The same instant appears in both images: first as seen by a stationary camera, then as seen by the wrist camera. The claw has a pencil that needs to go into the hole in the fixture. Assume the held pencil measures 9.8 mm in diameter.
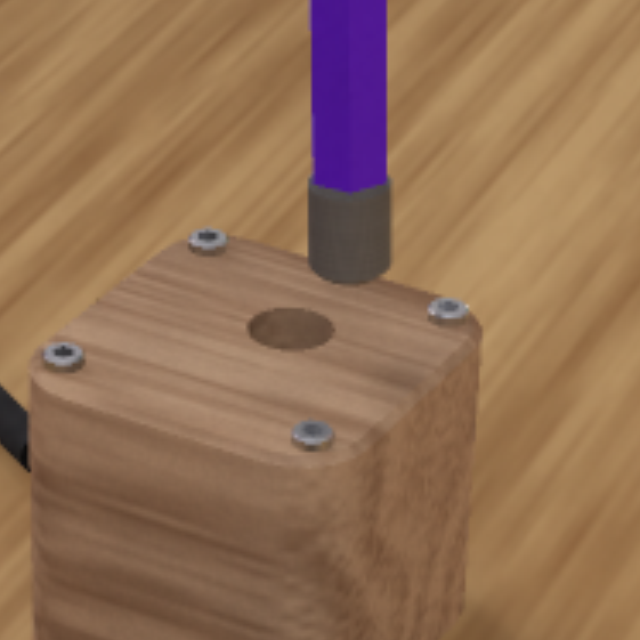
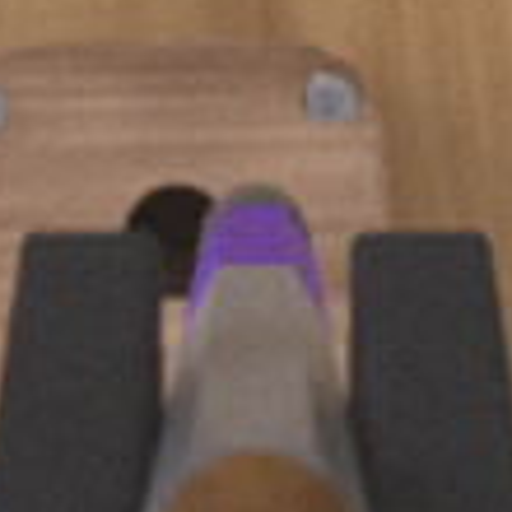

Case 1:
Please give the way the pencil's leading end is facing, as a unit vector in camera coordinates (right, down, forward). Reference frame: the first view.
[0.02, 0.81, 0.59]
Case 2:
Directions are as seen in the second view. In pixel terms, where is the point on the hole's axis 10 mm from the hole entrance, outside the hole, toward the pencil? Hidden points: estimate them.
[177, 254]
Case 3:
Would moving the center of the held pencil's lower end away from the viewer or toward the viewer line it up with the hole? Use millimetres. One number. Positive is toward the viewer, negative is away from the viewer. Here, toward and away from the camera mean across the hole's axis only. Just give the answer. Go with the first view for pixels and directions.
-2.4
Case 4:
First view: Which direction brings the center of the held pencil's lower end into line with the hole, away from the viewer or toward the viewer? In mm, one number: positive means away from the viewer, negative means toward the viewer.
2.4
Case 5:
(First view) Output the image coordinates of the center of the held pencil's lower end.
[350, 269]
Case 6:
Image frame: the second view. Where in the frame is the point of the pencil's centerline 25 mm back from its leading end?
[255, 280]
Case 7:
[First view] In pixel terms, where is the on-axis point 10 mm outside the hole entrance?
[293, 254]
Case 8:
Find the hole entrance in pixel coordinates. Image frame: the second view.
[176, 241]
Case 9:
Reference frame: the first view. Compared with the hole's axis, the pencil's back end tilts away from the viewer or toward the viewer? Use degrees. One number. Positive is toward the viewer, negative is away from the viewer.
-1
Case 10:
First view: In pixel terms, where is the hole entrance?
[291, 328]
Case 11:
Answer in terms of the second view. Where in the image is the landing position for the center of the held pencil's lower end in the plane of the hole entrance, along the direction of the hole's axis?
[251, 228]
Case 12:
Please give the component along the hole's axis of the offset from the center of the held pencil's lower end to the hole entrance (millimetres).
9.6 mm
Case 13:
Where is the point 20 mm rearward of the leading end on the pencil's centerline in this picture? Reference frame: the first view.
[349, 113]
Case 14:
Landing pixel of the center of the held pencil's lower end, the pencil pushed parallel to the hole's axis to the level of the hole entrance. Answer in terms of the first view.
[347, 341]
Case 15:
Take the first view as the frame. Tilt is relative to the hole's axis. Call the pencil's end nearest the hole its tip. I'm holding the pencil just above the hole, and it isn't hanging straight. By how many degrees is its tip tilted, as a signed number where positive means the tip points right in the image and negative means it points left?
3°
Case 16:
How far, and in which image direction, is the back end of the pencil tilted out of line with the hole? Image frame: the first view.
3° to the left
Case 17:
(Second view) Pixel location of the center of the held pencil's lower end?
[255, 239]
